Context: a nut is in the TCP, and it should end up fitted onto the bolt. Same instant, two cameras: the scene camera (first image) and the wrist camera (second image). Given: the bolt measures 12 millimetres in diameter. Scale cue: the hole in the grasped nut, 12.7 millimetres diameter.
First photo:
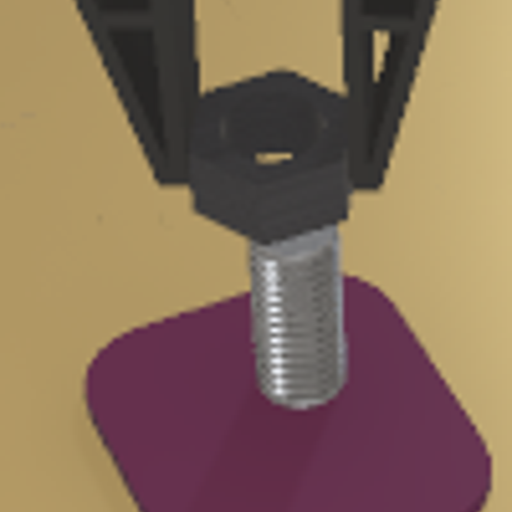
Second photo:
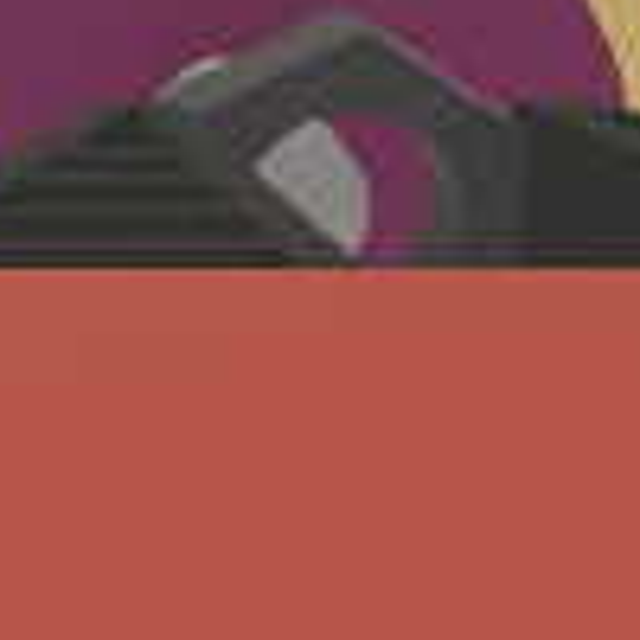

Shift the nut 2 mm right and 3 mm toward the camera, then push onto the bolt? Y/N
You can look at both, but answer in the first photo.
No. That move goes the wrong way. Shift the nut 2 mm right and 3 mm away from the camera. Then slide it straight on.

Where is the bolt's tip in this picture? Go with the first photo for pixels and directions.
(292, 225)

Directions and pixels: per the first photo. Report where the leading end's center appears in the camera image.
(276, 187)

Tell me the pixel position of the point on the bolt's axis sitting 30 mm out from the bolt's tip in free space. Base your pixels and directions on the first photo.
(282, 44)

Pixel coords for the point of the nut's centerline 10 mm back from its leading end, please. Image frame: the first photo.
(272, 127)

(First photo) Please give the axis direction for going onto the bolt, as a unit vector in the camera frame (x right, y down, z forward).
[0.02, 0.75, 0.66]

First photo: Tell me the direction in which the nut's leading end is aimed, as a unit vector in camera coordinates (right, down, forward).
[0.02, 0.75, 0.66]

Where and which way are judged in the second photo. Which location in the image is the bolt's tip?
(278, 212)

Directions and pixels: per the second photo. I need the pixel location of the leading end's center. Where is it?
(324, 189)

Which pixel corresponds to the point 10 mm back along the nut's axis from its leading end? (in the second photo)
(350, 223)

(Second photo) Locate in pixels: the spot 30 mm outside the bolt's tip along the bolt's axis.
(353, 324)

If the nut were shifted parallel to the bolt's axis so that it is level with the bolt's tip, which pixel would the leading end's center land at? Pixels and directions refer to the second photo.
(301, 160)

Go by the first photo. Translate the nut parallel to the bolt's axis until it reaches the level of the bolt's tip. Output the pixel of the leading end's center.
(279, 243)
